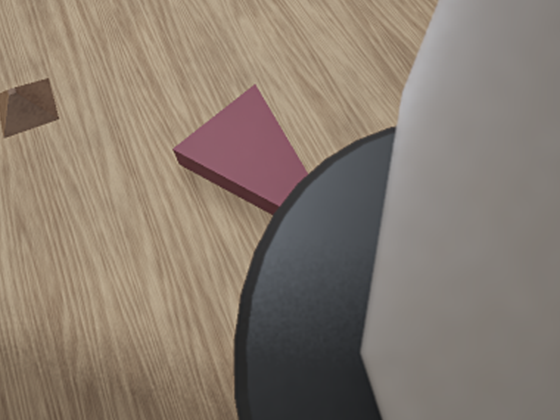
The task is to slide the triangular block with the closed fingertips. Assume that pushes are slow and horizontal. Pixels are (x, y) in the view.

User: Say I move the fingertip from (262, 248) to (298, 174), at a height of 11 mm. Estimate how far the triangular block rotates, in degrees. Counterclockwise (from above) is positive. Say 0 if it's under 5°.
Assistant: 36
